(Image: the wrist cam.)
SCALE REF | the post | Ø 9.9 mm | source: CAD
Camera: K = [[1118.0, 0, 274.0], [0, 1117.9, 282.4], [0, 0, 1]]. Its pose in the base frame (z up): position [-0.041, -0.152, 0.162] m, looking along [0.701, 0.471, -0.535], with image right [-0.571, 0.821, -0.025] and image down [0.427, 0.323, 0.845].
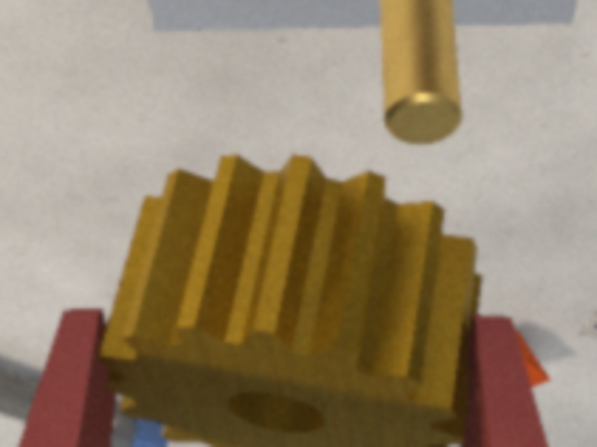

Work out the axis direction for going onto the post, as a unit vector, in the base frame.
[0.00, 0.00, -1.00]
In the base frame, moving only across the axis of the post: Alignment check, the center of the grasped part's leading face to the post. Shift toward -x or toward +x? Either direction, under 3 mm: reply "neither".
-x
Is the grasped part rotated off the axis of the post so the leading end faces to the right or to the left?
Right
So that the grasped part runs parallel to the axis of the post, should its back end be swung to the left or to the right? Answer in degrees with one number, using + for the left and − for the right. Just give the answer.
-10
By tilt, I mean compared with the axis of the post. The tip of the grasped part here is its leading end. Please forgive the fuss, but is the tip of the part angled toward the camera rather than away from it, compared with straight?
Yes
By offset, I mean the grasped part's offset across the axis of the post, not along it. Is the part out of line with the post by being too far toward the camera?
Yes
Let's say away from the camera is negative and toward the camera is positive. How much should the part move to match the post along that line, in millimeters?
-6.1 mm
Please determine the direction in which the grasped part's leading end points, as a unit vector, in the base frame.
[-0.15, 0.09, -0.98]
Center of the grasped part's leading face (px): (308,255)
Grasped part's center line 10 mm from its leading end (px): (292,334)
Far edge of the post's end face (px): (422,144)
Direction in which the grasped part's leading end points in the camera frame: [0.19, -0.87, 0.46]
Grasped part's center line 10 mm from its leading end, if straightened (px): (307,332)
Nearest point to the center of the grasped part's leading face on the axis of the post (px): (432,281)
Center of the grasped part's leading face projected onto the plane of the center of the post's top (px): (309,96)
